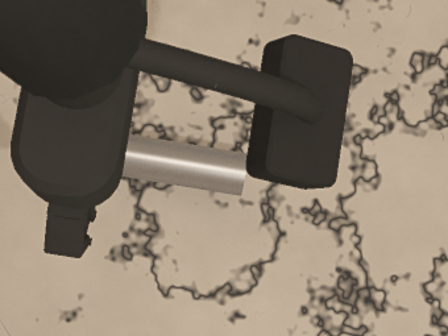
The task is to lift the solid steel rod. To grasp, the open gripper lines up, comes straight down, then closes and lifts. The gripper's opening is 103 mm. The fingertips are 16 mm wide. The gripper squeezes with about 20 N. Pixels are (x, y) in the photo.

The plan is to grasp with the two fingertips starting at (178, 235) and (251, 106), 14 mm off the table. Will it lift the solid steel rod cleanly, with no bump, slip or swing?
No.
